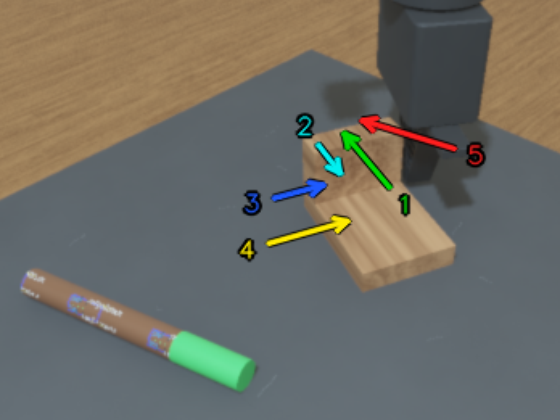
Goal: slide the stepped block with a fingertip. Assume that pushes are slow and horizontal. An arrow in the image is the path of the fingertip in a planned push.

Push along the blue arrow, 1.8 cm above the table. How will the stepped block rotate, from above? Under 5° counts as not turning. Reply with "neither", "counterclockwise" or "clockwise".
clockwise
